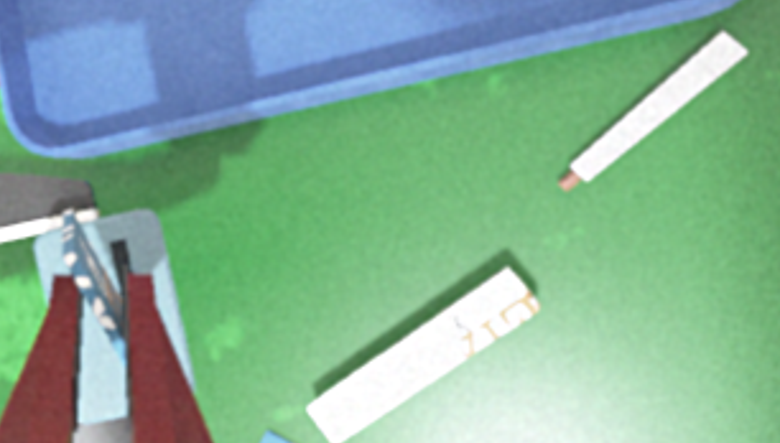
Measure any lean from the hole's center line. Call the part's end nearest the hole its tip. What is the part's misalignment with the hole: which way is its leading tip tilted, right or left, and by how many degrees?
Left, 2.7 degrees
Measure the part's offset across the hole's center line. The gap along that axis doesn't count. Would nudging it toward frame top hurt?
Yes
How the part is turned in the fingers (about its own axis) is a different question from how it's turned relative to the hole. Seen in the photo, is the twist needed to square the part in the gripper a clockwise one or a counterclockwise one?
It's a clockwise twist.
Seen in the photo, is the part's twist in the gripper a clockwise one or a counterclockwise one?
It's a counterclockwise twist.
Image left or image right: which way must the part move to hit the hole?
Image right
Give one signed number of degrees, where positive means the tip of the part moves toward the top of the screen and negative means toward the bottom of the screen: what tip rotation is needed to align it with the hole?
-12.8
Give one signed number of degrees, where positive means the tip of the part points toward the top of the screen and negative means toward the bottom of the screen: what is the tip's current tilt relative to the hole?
12.8
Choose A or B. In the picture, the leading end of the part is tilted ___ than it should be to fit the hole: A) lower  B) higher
B
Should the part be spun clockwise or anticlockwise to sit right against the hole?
clockwise
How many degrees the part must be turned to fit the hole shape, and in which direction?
15.6° clockwise
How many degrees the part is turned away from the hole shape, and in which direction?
15.6° counterclockwise
